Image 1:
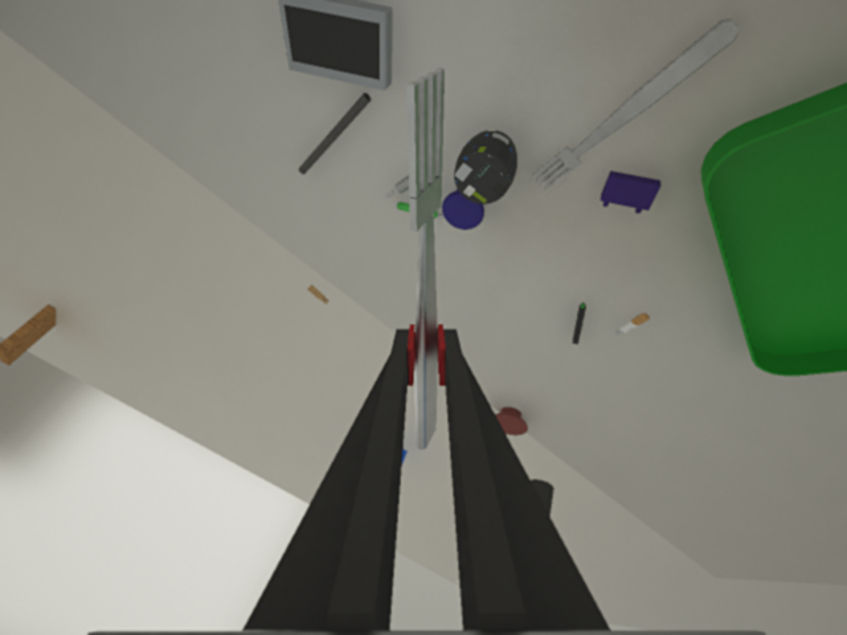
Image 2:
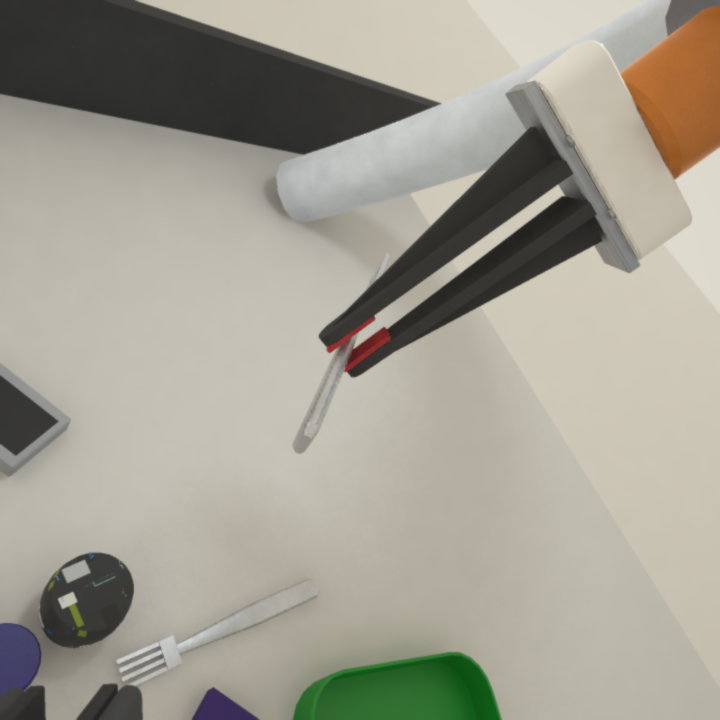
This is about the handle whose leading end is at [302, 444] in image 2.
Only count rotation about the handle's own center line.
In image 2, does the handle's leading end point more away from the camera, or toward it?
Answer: toward
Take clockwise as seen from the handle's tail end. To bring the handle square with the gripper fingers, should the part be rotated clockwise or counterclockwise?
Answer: counterclockwise
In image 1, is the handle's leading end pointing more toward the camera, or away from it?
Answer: away
